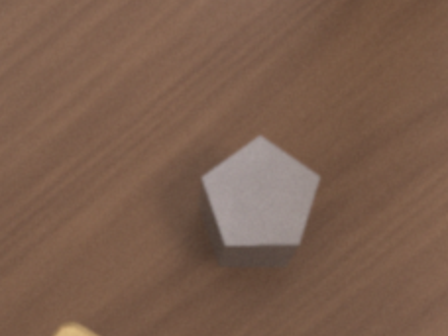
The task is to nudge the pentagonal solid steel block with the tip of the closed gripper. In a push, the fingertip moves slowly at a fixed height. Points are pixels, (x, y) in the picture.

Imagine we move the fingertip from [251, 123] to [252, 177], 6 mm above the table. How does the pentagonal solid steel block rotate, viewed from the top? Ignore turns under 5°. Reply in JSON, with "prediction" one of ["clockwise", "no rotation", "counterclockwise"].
{"prediction": "no rotation"}
